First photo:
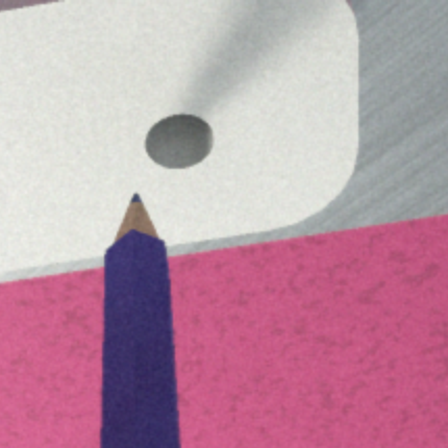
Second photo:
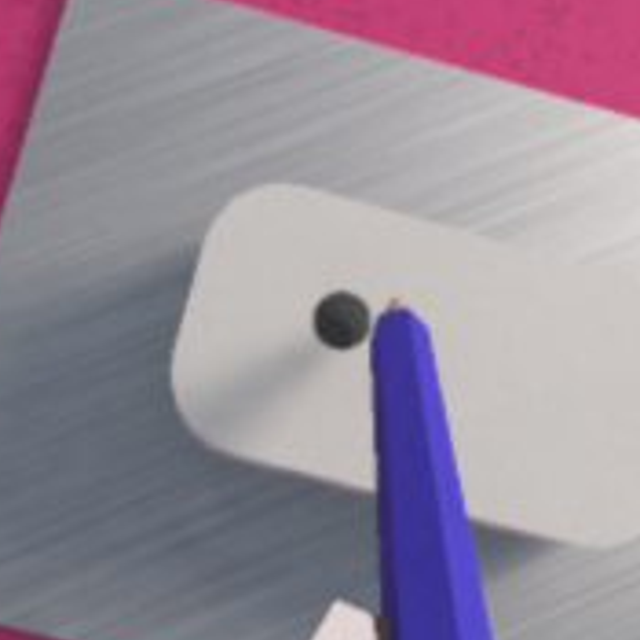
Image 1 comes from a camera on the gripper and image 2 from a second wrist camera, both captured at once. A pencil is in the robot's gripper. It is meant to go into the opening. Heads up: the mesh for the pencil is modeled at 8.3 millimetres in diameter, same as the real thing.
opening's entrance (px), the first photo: (179, 142)
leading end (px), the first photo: (136, 195)
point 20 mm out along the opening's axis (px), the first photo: (192, 261)
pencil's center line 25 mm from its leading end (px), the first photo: (138, 282)
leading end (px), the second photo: (394, 300)
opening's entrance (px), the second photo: (342, 320)
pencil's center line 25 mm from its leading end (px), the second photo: (400, 346)
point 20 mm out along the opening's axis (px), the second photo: (357, 303)
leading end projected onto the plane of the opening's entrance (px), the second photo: (391, 303)
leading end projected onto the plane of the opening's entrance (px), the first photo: (134, 176)
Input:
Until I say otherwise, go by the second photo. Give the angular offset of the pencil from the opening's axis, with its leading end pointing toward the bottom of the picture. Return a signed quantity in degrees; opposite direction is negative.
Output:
-22
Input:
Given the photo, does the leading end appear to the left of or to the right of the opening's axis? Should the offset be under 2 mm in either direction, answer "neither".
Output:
right
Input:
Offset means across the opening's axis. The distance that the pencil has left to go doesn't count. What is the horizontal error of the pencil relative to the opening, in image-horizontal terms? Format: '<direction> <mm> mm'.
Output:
right 7.4 mm
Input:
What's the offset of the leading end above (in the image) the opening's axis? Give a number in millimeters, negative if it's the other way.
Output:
2.7
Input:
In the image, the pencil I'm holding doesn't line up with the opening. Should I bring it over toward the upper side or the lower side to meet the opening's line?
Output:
lower
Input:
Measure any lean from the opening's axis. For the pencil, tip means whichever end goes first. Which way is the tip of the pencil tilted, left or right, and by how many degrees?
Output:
Right, 6 degrees
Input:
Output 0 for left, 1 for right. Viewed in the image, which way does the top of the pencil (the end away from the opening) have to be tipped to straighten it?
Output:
1
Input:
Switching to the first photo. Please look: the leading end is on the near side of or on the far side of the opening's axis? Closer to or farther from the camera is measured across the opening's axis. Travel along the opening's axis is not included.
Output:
far side
